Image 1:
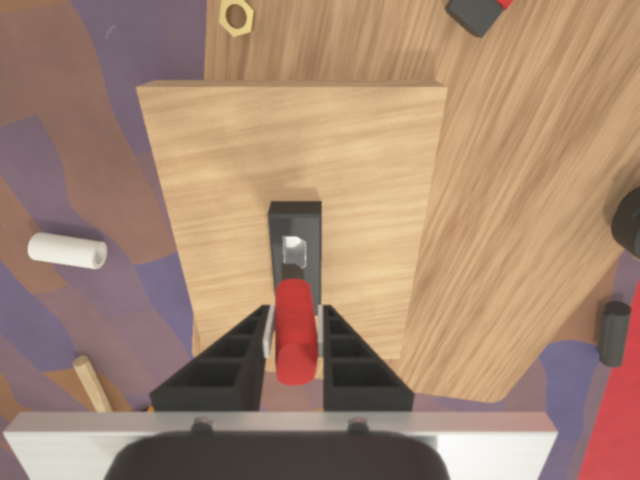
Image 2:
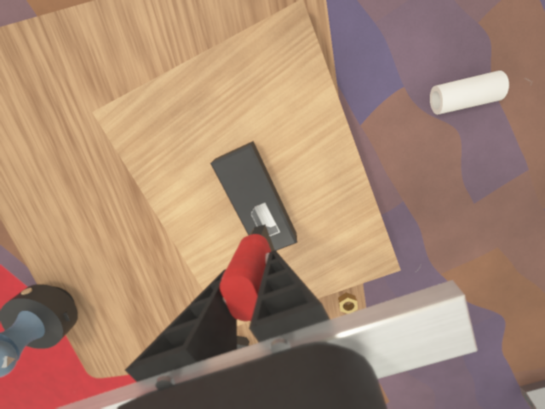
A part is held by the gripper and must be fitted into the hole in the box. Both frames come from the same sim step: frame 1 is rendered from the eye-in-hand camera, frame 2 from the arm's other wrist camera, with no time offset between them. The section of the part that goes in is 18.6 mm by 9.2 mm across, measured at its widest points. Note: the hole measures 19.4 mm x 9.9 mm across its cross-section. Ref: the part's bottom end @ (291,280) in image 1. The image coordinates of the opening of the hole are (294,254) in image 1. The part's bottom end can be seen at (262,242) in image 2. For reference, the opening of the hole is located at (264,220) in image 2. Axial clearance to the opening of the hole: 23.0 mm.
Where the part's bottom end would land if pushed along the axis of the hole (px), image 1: (294,250)

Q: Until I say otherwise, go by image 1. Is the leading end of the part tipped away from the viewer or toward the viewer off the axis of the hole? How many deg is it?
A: 0°

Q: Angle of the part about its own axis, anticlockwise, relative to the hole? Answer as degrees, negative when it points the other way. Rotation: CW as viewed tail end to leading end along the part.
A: -6
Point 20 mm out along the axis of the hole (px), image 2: (261,236)
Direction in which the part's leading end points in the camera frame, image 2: [0.15, -0.38, 0.91]

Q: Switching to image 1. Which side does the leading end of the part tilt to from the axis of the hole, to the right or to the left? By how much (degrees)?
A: 7° left

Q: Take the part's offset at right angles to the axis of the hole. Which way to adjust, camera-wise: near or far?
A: Far.

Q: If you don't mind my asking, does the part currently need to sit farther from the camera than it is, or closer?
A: farther
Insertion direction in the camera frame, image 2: [0.04, -0.35, 0.94]
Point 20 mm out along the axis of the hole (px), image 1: (291,280)
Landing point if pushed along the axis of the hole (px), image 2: (265,223)
